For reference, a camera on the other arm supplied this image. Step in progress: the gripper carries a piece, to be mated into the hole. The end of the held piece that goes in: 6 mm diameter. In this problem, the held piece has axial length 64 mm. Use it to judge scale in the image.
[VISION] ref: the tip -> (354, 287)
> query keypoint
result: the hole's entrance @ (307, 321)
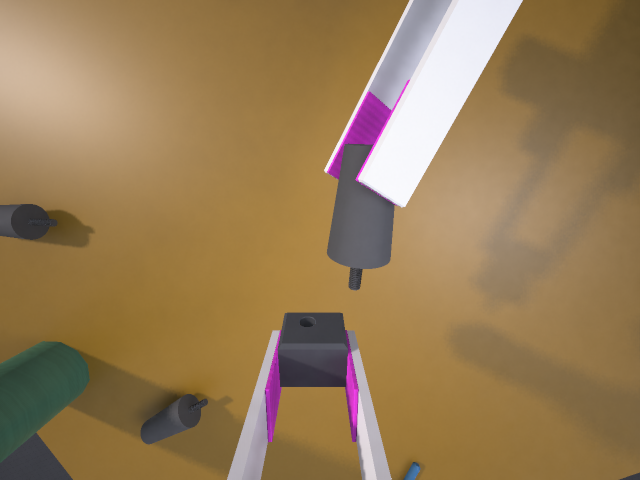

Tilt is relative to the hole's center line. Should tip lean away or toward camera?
toward

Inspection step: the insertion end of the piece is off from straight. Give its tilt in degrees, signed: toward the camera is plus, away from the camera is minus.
-2°

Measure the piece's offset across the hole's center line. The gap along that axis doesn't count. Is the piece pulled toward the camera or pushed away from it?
pushed

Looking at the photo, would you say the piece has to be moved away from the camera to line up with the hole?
No

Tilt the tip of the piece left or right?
Right

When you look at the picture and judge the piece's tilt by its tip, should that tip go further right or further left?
The tip should go further right.

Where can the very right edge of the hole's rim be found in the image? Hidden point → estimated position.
(315, 321)

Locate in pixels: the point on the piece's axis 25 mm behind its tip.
(359, 239)

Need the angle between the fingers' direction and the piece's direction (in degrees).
28

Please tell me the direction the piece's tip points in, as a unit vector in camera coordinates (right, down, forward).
[-0.05, 0.92, 0.40]

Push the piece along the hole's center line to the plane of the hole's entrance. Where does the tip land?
(353, 303)

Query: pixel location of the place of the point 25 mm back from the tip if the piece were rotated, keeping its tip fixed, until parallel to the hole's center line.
(356, 238)

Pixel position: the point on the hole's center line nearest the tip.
(307, 303)
